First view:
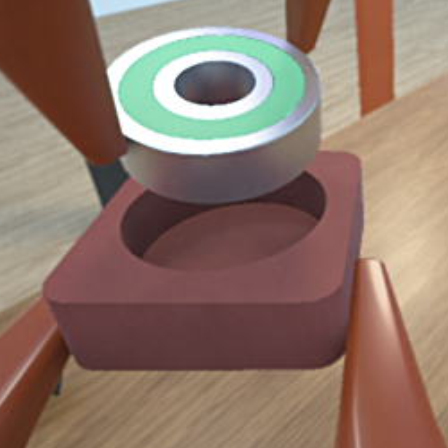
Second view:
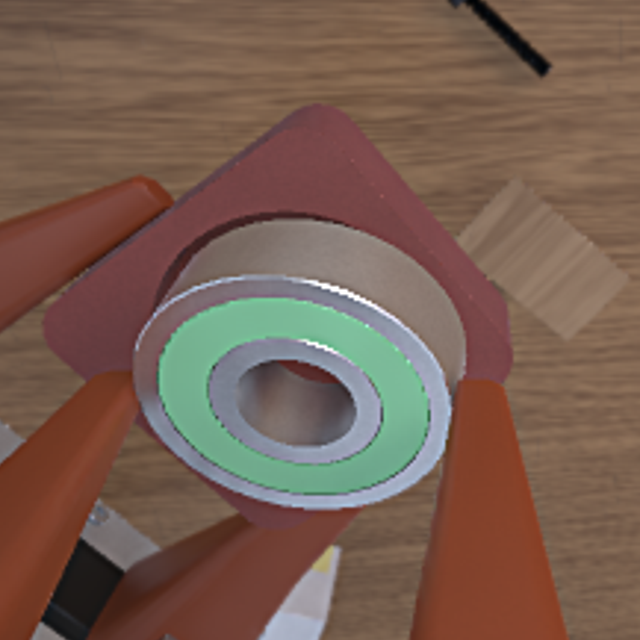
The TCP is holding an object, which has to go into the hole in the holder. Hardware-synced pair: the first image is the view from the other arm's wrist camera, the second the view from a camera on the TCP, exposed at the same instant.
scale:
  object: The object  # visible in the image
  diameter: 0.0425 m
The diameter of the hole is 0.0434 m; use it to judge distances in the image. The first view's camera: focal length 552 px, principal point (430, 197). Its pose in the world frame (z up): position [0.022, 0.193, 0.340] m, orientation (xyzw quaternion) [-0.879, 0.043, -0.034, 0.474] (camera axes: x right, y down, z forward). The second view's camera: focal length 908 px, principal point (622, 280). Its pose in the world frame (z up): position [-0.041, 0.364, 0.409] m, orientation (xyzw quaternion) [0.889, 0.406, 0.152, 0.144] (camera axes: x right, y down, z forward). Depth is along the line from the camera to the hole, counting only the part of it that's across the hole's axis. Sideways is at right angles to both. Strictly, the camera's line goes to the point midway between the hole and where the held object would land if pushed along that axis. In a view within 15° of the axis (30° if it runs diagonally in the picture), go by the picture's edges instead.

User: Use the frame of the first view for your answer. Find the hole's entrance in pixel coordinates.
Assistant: (228, 207)

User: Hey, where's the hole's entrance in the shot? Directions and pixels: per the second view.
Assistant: (295, 338)

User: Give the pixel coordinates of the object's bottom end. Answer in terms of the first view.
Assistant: (224, 132)

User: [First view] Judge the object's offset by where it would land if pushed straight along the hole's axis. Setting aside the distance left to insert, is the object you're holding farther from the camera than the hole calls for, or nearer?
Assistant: Farther

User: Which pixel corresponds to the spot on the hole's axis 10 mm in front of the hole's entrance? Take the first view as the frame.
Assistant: (219, 168)

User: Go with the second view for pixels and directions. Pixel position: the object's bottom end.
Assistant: (321, 342)

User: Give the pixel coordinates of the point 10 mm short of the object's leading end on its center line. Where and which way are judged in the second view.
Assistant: (302, 387)

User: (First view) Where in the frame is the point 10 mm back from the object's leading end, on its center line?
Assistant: (217, 95)

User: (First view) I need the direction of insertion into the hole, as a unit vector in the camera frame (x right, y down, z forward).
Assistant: [-0.02, 0.84, 0.55]

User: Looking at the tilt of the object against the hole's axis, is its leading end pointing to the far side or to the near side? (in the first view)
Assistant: far side

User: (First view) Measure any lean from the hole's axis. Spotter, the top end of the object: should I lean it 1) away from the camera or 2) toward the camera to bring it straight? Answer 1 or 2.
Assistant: 1

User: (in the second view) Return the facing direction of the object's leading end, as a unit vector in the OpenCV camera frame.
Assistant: [-0.01, -0.58, 0.82]

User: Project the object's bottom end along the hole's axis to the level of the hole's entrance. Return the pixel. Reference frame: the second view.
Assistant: (334, 303)

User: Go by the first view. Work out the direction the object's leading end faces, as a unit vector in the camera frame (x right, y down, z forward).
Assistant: [-0.13, 0.68, 0.72]

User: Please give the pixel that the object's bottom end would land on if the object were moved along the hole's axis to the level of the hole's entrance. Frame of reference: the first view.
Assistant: (235, 185)

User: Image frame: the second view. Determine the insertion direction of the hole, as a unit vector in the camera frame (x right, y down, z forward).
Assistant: [-0.16, -0.38, 0.91]
